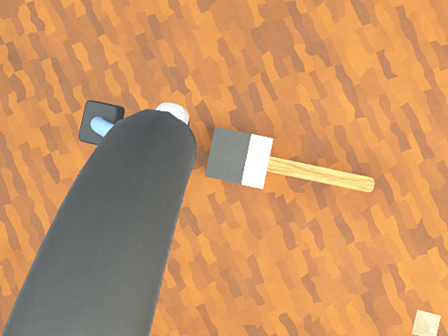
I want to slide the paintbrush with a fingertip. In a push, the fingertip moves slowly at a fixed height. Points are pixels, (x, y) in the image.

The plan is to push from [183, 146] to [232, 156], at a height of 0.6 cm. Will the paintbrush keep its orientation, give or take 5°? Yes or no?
Yes
